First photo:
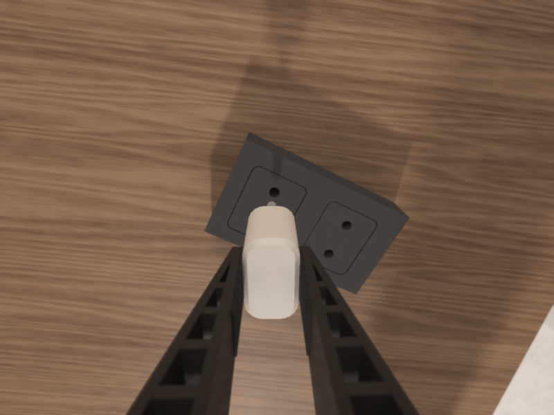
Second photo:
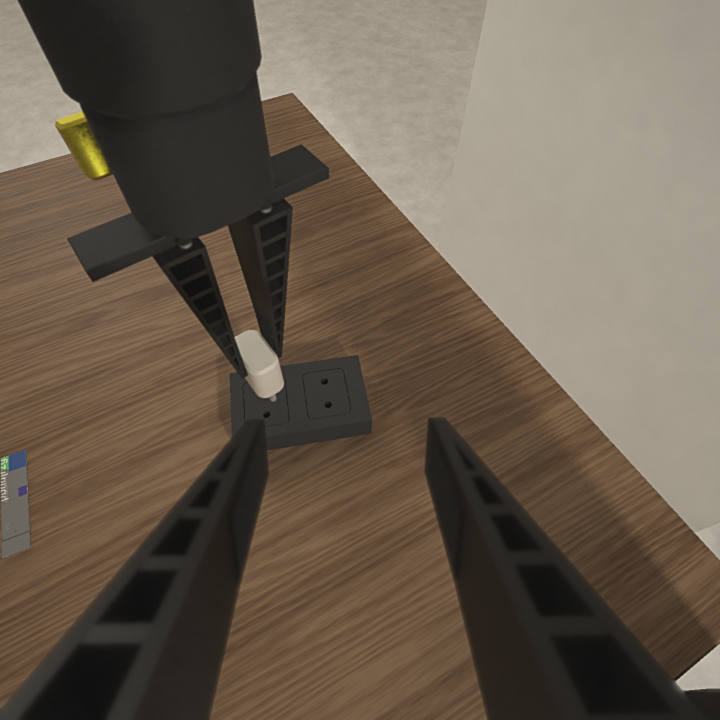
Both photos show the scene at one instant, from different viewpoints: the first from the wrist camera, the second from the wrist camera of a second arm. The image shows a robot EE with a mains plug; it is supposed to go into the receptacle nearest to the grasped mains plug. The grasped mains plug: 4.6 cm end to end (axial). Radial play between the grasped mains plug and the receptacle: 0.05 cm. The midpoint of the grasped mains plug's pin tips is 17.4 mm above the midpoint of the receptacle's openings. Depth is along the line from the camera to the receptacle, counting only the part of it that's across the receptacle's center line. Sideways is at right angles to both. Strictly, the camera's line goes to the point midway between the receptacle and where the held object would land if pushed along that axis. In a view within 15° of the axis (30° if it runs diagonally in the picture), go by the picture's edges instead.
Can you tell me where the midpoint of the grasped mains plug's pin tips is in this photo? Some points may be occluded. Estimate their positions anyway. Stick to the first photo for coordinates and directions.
[271, 224]
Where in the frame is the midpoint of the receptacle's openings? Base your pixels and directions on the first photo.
[266, 208]
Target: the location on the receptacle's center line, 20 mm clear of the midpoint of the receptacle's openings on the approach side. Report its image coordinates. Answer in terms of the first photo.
[265, 224]
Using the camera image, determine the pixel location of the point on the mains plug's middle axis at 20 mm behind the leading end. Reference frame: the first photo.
[271, 245]
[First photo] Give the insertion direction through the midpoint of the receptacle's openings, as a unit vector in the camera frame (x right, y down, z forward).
[-0.02, -0.37, 0.93]
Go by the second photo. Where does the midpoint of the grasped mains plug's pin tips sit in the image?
[266, 388]
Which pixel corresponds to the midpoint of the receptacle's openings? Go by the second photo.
[265, 402]
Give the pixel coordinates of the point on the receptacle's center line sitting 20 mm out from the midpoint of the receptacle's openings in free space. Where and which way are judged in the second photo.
[260, 387]
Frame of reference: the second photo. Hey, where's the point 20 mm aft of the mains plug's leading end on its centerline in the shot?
[261, 373]
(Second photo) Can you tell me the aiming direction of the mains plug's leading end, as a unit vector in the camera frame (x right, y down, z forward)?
[-0.01, 0.54, 0.84]
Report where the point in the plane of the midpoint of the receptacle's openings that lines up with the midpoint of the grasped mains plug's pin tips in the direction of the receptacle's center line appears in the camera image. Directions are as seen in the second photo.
[269, 401]
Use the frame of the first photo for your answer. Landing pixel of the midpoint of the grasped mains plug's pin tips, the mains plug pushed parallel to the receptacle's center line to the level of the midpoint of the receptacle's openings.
[271, 210]
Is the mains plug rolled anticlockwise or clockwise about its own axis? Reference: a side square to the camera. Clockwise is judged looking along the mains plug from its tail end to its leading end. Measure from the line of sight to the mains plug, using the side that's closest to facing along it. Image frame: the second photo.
Anticlockwise
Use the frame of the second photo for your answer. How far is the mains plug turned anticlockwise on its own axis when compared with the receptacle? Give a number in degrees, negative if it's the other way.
26
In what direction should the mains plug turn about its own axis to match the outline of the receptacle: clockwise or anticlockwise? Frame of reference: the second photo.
Clockwise
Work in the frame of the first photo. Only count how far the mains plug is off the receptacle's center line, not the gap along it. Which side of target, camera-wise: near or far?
Far.
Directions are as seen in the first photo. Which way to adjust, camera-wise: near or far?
Near.
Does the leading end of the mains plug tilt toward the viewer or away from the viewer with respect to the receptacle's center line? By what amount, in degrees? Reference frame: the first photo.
1° toward
